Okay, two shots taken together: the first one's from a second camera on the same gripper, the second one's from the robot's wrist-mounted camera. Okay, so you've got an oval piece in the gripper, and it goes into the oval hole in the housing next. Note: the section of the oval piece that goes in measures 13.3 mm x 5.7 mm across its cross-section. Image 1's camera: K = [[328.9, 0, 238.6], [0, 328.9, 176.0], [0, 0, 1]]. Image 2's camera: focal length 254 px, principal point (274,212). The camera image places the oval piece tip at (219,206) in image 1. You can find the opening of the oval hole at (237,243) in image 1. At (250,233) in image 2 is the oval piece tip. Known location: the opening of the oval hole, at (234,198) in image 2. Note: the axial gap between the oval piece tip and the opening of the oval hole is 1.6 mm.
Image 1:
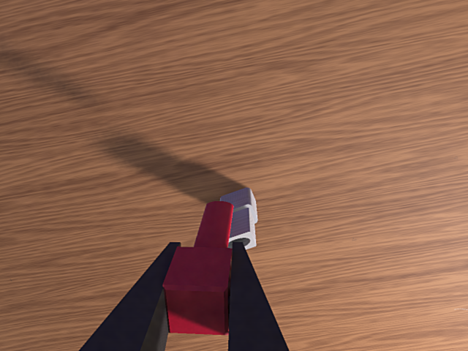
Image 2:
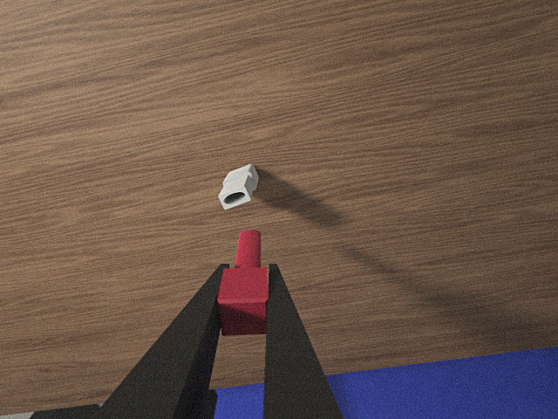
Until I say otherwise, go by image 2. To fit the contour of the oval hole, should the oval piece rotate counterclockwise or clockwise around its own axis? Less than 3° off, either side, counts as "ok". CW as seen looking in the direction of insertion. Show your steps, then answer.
Across its tip, its midline runs from (239,234) to (260,233)
Matched to the oval hole, that would run from (240,237) to (259,230)
So it's rolled about 21° clockwise
So: Counterclockwise

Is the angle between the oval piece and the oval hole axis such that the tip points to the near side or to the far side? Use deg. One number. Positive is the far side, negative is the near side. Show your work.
Tip at (250,233)
50 mm back along its center line: (246,289)
If it were straight, that would be at (240,288)
The difference has a component of 0.1 px to the near side
At about 1.83 px/mm, that's 0.1 / 1.83 = 0.1 mm
Its rear end leans asin(0.1 / 50) = 0° that way
So: 0

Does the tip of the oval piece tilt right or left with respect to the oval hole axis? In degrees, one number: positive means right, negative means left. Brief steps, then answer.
Tip at (250,233)
50 mm back along its center line: (246,289)
If it were straight, that would be at (240,288)
The difference has a component of 5.9 px right
At about 2.28 px/mm, that's 5.9 / 2.28 = 2.6 mm
Its rear end leans asin(2.6 / 50) = 3° that way, so its tip points left
So: -3

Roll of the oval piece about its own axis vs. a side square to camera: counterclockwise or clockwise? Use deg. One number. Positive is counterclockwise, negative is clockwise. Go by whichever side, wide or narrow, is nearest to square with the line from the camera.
6

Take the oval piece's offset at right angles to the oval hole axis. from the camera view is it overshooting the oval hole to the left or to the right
to the right

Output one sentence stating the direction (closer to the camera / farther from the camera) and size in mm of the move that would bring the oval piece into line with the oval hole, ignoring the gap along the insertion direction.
Move it 19.4 mm closer to the camera.

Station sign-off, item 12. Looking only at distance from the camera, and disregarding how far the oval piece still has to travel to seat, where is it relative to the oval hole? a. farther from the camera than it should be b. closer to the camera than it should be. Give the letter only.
a
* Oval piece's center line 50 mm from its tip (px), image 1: (204,275)
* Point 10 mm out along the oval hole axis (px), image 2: (231,204)
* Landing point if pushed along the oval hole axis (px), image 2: (250,232)
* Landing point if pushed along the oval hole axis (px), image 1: (219,204)

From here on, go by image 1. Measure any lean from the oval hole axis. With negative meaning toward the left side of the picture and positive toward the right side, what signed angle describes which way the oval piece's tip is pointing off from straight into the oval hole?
+3°
